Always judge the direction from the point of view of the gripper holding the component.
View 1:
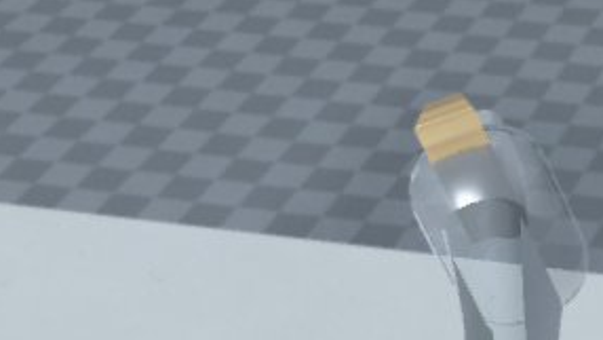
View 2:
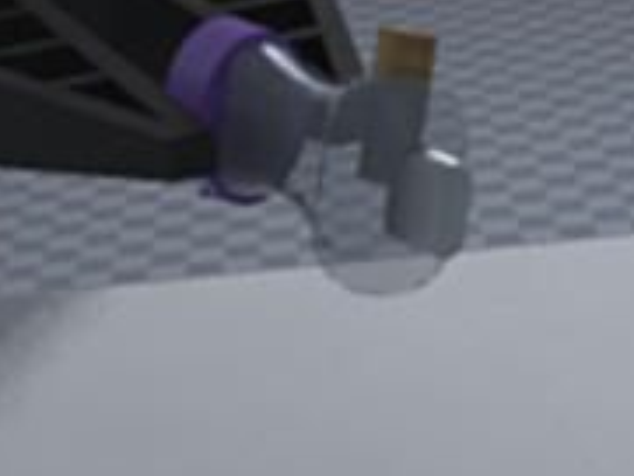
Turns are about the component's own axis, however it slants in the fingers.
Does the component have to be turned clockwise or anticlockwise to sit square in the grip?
clockwise

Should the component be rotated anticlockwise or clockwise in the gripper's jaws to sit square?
clockwise
